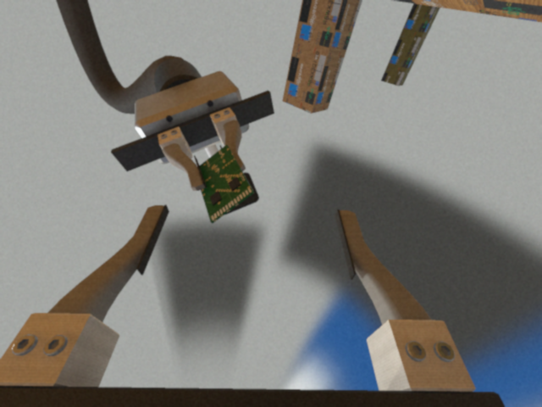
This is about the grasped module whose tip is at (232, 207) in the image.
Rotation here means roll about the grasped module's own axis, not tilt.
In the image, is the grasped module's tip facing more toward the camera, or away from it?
toward
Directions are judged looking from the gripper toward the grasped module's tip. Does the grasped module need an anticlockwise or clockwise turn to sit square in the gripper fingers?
anticlockwise
